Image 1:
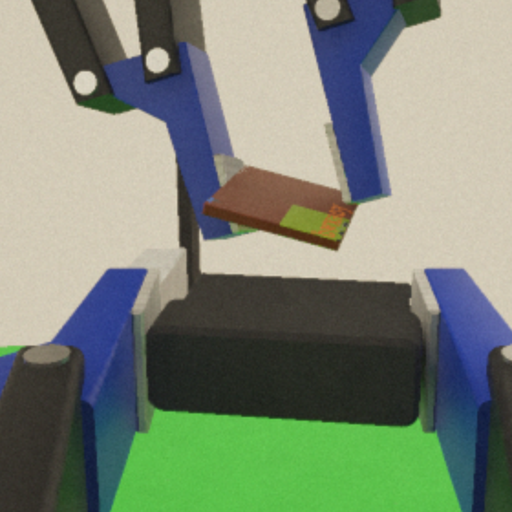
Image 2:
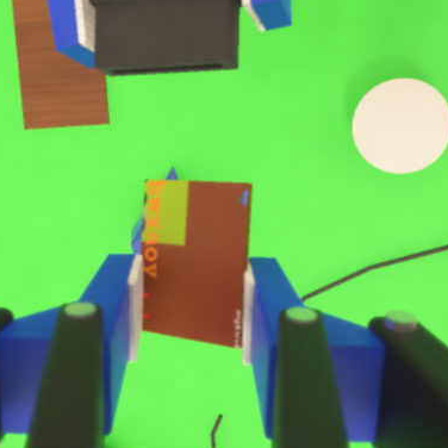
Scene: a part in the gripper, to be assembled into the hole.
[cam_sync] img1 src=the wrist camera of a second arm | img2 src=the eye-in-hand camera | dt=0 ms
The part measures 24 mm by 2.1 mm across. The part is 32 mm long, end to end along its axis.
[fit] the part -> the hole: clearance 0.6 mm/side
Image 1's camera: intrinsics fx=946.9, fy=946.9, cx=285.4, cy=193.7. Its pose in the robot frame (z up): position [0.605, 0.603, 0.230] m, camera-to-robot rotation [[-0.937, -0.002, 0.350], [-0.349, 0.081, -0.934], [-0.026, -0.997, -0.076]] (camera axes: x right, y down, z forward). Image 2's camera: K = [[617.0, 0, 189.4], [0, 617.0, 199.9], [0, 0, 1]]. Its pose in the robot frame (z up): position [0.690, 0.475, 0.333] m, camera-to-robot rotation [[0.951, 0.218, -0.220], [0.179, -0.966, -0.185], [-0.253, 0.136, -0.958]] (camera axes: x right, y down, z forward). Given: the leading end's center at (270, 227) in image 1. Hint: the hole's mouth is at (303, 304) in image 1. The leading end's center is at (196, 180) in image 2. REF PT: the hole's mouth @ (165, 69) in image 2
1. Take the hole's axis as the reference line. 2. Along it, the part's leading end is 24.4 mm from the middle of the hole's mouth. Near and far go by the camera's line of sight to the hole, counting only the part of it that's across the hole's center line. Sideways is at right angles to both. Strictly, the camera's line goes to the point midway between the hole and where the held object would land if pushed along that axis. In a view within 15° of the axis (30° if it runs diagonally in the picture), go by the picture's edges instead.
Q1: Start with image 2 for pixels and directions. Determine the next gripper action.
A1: Swing the part's rear end 2° right, pivoting on its leading end. Turn it 13° clockwise, as seen from its rear end. Shift the part 7 mm left and 6 mm away from the camera. Then guide it straight in.
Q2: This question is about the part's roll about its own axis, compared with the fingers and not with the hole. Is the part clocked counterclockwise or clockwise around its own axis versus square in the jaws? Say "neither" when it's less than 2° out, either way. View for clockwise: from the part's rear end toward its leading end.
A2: Counterclockwise
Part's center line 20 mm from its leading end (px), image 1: (291, 199)
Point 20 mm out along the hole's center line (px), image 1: (318, 259)
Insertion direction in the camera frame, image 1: [-0.14, 0.26, -0.96]
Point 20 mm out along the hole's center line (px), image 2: (163, 161)
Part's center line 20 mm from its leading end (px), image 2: (190, 279)
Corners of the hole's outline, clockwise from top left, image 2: (108, 70), (220, 63), (224, 67), (115, 74)
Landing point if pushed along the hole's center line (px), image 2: (199, 62)
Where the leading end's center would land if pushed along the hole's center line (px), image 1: (244, 277)
